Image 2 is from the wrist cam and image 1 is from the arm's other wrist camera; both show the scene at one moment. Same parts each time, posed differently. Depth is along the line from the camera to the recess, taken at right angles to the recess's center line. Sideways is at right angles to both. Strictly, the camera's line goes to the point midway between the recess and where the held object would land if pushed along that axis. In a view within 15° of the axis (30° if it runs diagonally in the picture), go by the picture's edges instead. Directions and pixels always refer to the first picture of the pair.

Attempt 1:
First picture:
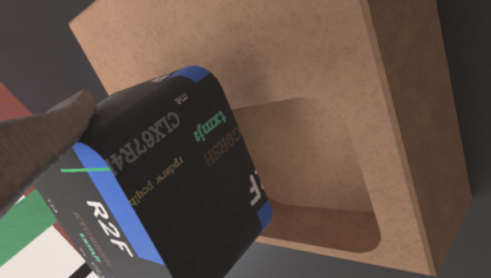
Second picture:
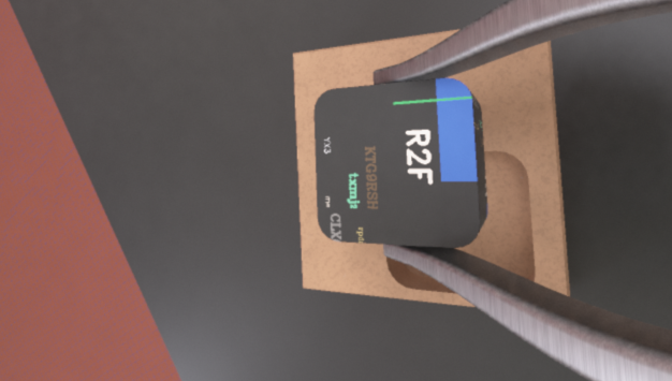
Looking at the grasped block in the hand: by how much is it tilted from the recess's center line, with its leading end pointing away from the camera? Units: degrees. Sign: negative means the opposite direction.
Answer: 2
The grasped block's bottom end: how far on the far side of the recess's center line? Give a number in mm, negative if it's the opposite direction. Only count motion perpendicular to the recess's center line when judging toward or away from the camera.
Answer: -6.4
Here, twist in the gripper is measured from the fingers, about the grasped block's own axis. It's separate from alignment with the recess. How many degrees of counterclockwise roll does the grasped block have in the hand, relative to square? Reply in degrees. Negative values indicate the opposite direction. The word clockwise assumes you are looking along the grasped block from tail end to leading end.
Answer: 0
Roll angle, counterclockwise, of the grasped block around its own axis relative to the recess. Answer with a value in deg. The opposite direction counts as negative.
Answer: 0
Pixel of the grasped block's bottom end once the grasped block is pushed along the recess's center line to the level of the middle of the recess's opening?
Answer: [225, 117]
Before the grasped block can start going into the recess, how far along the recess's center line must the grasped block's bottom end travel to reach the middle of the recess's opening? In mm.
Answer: 25.0 mm

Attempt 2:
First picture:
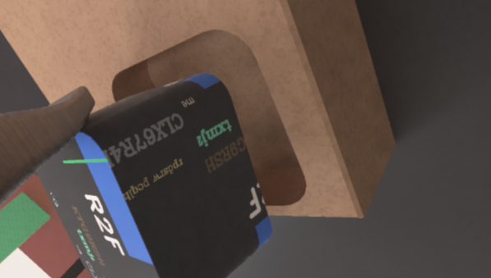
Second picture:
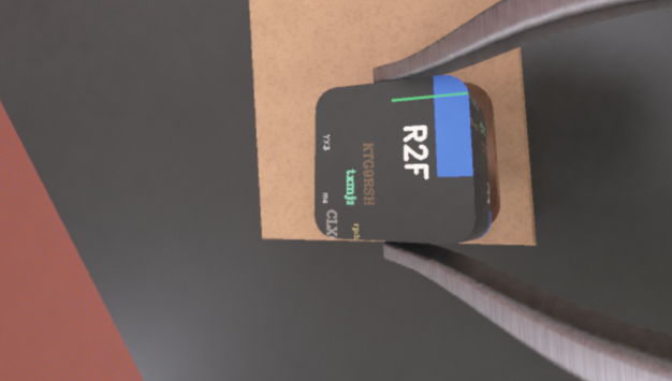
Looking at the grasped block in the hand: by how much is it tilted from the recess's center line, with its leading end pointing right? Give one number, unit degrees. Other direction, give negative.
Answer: 13
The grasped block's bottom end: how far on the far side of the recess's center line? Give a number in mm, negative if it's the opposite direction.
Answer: 1.8
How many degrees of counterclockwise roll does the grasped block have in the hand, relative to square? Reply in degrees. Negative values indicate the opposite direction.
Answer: 1
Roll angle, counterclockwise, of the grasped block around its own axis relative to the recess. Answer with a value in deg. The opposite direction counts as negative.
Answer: 0
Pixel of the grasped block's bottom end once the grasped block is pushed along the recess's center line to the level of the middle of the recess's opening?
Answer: [204, 146]
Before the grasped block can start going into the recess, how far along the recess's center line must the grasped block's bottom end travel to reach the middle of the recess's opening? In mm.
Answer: 10.7 mm

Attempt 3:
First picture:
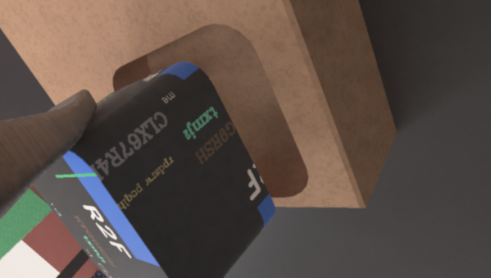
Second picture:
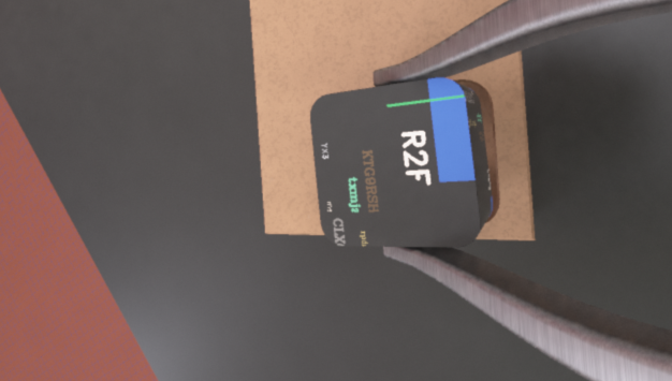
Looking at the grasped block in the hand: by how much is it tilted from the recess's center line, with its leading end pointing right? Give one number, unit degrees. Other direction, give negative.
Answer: 5
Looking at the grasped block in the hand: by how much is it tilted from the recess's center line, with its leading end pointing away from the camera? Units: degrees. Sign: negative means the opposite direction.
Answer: -5
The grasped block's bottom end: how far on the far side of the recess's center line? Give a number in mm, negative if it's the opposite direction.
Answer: 0.1
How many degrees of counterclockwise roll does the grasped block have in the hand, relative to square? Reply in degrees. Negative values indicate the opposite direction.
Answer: 3
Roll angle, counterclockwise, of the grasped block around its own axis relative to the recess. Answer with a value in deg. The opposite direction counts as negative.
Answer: 3
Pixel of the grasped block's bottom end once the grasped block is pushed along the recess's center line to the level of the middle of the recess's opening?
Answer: [201, 131]
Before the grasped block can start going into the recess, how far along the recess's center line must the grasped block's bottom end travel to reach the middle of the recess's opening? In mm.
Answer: 12.4 mm
